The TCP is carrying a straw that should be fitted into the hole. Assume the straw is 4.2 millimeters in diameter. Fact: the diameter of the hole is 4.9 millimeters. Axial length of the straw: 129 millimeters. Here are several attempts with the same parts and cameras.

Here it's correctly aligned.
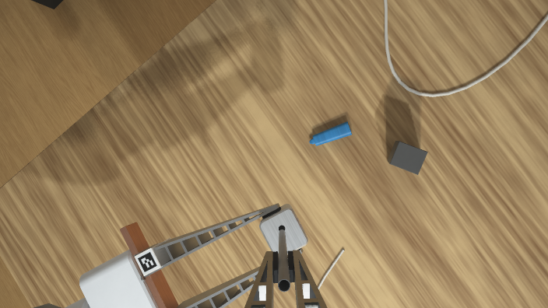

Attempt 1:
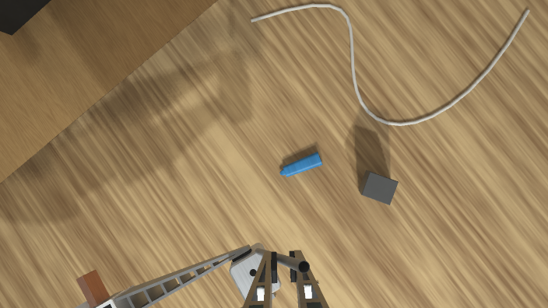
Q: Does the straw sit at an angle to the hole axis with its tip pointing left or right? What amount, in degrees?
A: Left, 5.9°

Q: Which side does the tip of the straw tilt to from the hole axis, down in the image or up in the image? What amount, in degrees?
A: Down, 4.6°

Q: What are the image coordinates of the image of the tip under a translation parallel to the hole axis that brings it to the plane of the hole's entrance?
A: (257, 249)

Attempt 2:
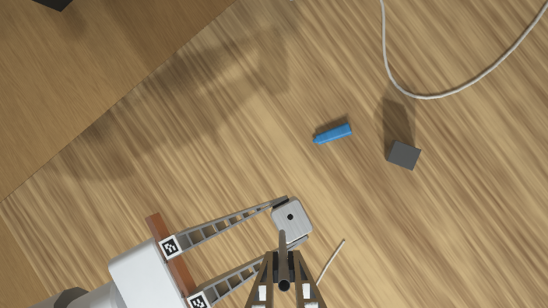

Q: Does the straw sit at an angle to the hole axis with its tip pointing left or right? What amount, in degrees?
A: 0.0°

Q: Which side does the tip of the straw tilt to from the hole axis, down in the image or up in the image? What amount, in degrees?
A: 0.0°

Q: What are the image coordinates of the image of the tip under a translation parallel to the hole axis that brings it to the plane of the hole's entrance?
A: (281, 223)

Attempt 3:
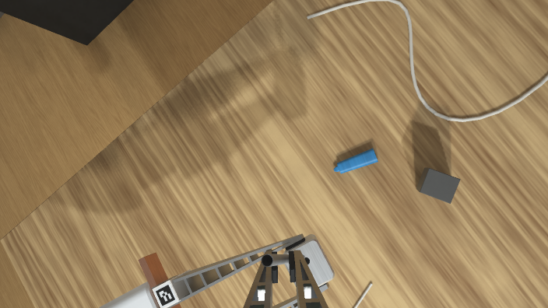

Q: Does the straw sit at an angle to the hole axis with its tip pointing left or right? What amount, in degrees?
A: Right, 5.0°

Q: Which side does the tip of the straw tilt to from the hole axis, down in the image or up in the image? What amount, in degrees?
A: Down, 6.5°

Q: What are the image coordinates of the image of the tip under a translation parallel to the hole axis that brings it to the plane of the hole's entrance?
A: (301, 256)

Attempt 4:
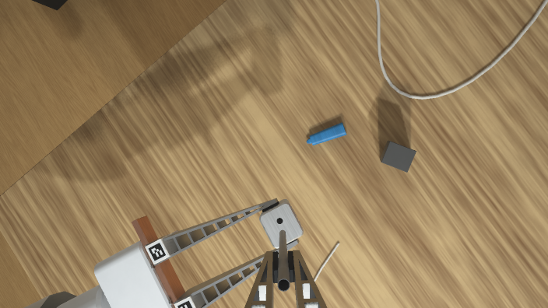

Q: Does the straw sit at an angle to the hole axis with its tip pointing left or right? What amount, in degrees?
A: Right, 0.2°

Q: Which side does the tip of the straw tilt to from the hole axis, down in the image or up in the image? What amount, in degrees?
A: Down, 0.4°

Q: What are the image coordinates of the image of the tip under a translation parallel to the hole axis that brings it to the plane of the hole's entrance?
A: (282, 224)

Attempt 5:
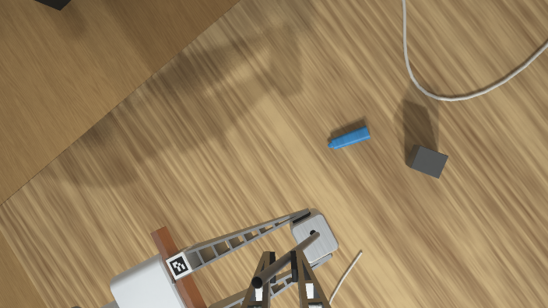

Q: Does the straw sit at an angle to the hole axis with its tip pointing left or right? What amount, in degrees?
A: Right, 14.5°

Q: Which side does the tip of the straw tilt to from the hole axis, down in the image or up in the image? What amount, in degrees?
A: Down, 0.8°

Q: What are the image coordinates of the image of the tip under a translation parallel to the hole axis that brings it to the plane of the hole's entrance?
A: (313, 229)

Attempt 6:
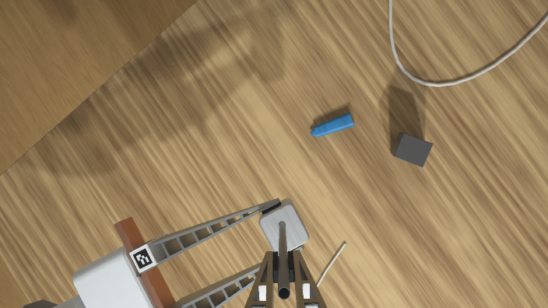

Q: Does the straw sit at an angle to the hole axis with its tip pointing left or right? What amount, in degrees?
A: Right, 0.1°

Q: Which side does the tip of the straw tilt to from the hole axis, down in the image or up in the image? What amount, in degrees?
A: Up, 2.1°

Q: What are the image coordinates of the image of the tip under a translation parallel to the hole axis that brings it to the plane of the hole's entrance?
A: (282, 222)

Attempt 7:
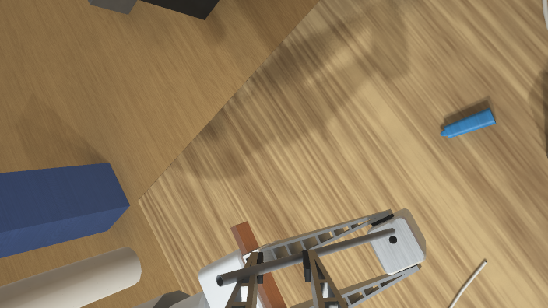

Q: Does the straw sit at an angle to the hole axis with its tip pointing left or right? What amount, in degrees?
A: Right, 23.9°

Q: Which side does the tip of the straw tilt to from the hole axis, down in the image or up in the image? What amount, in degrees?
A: Up, 1.6°

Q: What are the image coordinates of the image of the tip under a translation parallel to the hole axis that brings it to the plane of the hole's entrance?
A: (392, 230)
